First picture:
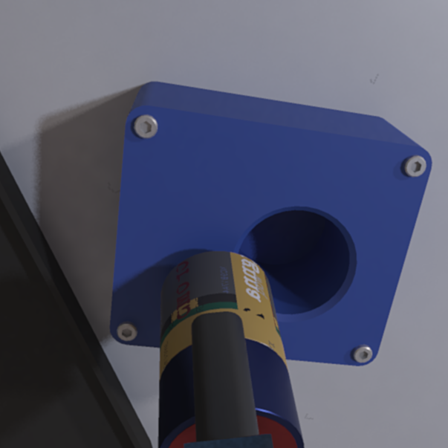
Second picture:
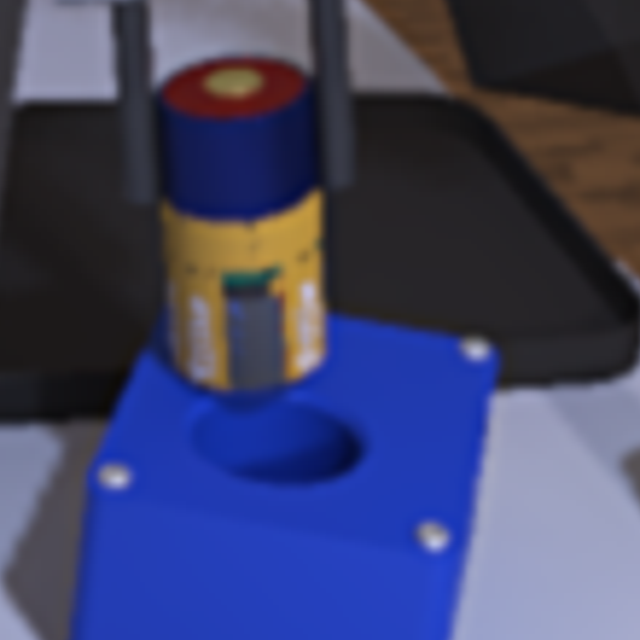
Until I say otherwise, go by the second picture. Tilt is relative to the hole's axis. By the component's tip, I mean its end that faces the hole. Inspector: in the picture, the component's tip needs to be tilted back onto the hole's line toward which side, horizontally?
Left
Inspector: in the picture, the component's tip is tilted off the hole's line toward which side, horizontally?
Right
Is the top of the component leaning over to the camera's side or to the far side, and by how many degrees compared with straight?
To the camera's side, 2 degrees.
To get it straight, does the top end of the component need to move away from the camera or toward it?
Away
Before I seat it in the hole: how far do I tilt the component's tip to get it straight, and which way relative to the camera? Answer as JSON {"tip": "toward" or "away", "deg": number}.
{"tip": "toward", "deg": 2}
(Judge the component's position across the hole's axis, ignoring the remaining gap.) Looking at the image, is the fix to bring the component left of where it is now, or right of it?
The fix is to bring it right.
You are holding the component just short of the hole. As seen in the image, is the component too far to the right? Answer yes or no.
No
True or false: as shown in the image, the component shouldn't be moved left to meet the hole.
True
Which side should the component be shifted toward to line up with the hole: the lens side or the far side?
the lens side
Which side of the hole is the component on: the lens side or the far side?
the far side
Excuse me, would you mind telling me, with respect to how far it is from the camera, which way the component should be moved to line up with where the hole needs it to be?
Nearer the camera
